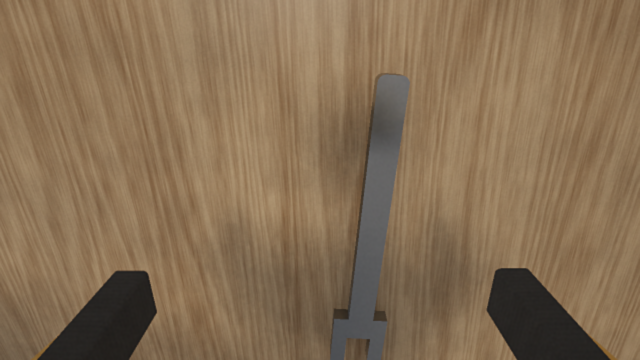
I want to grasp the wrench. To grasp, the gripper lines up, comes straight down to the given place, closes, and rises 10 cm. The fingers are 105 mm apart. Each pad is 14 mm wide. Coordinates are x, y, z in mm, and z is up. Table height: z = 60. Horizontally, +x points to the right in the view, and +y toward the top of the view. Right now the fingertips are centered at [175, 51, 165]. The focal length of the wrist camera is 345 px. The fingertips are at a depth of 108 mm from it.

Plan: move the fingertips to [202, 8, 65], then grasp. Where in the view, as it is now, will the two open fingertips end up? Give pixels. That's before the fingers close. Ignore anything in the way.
[280, 239] and [448, 238]

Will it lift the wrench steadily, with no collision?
Yes

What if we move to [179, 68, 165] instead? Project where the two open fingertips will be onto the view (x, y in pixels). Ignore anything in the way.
[155, 244] and [513, 242]
